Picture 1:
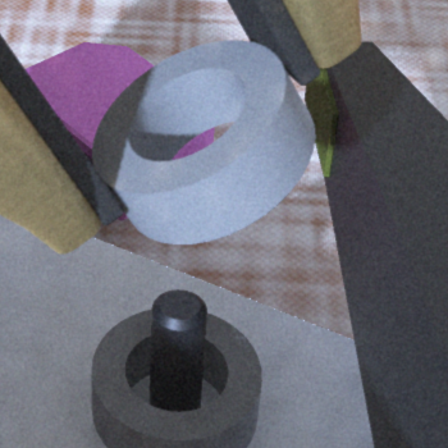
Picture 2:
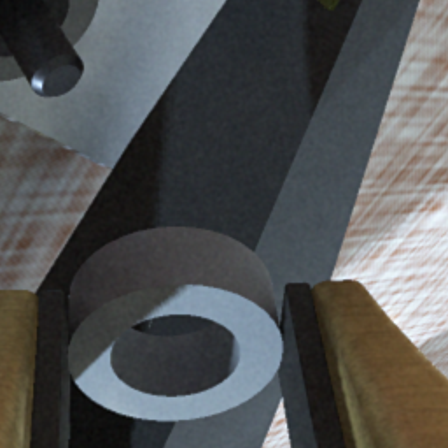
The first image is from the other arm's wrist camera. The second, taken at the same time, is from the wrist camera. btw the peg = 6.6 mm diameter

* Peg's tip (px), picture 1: (179, 304)
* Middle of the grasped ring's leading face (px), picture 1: (218, 166)
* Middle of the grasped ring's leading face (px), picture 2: (170, 296)
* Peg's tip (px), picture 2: (61, 81)
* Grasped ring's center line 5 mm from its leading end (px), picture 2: (173, 335)
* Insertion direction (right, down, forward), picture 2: [-0.46, -0.68, 0.57]
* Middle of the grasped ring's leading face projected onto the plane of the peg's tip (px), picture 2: (63, 118)
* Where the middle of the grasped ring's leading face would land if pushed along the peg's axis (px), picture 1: (206, 344)
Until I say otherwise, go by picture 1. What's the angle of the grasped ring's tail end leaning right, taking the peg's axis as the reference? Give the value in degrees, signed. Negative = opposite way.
-28
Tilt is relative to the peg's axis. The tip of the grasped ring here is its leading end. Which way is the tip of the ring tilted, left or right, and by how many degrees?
Right, 28 degrees
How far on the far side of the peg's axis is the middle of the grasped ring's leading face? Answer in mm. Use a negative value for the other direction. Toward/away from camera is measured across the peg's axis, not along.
-6
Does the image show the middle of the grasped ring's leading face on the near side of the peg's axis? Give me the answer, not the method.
Yes
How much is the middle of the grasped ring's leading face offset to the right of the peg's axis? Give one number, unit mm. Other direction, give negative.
3
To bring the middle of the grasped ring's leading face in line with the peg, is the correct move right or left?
Left
